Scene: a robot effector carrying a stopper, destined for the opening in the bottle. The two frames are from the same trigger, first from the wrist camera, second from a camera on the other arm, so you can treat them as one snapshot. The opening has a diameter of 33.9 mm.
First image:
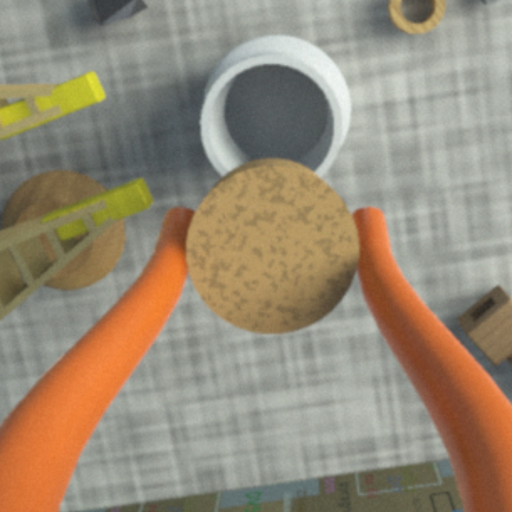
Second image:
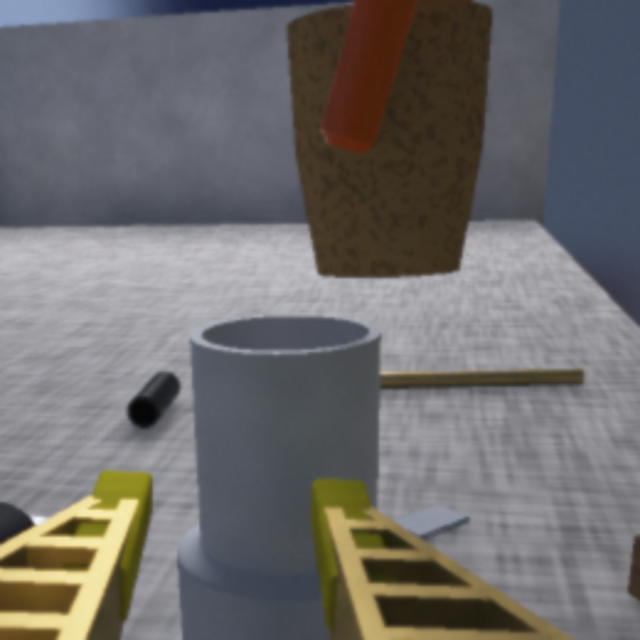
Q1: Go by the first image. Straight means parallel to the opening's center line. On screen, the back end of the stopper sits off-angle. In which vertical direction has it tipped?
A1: Up
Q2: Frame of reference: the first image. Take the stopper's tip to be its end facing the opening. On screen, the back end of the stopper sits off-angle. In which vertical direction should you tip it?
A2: Down
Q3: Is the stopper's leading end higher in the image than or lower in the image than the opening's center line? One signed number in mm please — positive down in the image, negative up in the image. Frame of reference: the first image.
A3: +20.9
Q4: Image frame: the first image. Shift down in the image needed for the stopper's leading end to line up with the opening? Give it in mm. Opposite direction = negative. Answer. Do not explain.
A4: -20.9
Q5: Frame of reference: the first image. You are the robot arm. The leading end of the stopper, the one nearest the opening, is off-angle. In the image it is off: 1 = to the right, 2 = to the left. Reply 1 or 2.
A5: 2
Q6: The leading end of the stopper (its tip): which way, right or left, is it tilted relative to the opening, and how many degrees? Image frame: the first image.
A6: Left, 3°
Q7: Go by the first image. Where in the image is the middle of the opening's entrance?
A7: (271, 127)
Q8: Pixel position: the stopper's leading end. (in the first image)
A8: (269, 212)
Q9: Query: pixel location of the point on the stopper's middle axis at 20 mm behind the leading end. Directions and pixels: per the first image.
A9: (270, 228)
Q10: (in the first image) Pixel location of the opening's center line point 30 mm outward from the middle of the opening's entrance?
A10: (267, 141)
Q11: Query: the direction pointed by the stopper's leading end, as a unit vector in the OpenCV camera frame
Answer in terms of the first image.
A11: [-0.05, -0.18, 0.98]
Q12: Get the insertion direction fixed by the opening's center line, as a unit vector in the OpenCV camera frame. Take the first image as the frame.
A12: [0.00, -0.22, 0.98]
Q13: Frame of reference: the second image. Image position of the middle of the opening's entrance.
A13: (284, 331)
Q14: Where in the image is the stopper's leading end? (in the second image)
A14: (387, 271)
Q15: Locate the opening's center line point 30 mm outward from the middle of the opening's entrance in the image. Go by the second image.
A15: (282, 177)
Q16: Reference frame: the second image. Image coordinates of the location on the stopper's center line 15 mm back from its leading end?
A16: (387, 189)
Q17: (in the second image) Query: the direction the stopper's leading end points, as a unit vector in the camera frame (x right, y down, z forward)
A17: [0.04, 0.96, 0.26]
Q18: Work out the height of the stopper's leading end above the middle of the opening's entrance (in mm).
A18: 12.6 mm
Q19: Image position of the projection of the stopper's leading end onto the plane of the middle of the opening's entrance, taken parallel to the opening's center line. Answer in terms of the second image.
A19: (386, 337)
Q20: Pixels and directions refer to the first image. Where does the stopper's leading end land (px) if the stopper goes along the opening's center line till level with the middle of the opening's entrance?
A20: (270, 202)
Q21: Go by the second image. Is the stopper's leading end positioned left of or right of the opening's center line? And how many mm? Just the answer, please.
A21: Right, 20.0 mm
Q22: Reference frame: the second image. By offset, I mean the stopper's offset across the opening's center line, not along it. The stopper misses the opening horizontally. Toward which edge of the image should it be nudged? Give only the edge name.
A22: left
